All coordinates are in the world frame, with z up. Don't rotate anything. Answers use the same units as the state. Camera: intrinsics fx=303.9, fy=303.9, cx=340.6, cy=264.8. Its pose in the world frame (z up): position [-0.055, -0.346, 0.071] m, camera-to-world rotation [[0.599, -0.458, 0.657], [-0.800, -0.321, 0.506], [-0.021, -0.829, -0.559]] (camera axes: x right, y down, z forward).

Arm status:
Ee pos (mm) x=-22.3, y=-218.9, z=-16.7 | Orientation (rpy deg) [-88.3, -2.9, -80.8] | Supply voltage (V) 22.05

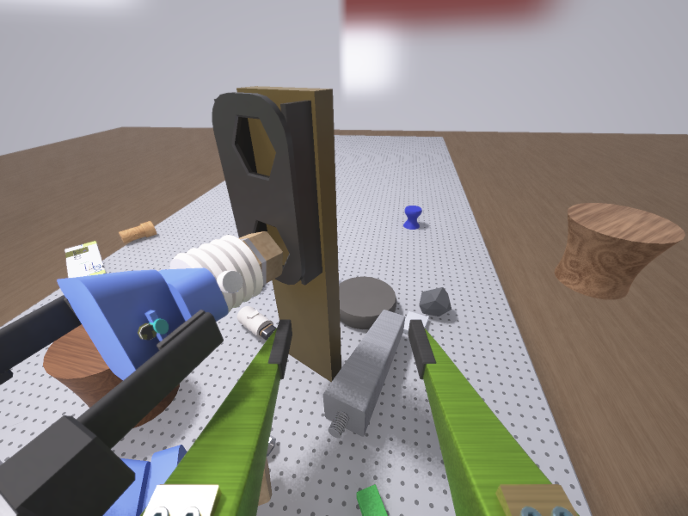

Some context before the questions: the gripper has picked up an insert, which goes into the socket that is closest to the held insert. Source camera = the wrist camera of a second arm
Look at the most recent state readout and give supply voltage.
22.05 V
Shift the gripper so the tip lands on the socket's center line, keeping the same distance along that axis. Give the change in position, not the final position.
x=0.0, y=2.5, z=2.2
